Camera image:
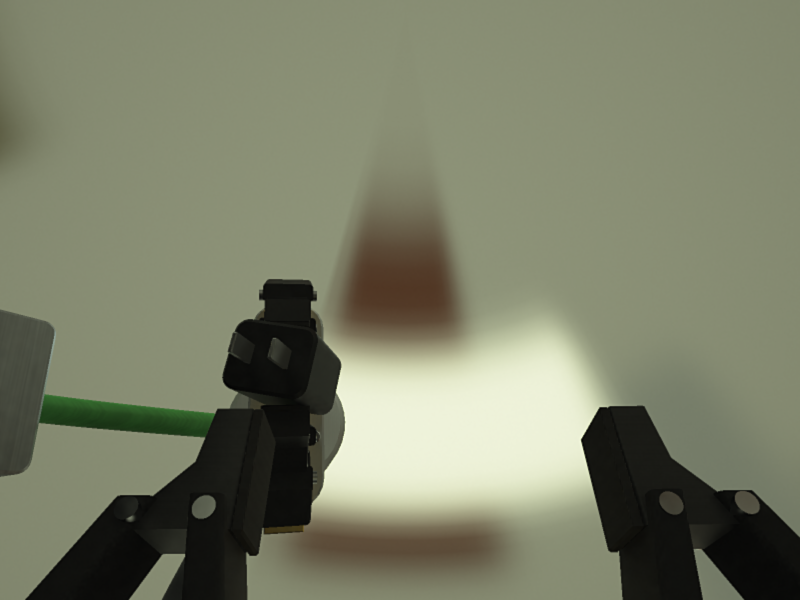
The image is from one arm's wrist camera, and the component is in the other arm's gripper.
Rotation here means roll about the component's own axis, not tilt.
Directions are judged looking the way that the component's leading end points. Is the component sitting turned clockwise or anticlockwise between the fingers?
Anticlockwise
